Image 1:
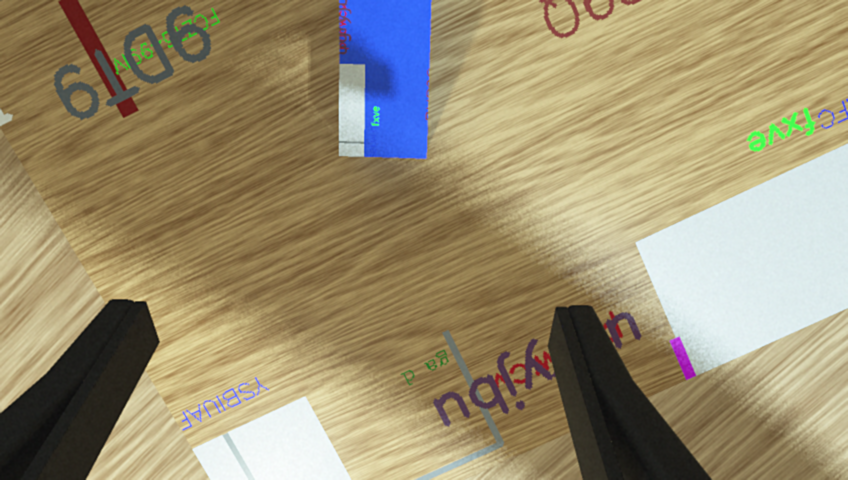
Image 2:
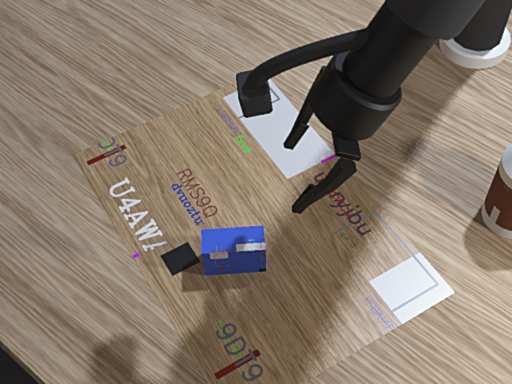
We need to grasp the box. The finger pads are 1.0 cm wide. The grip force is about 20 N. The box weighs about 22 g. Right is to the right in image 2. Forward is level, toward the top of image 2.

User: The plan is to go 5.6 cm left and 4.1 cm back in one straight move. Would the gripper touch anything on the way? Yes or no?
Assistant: No
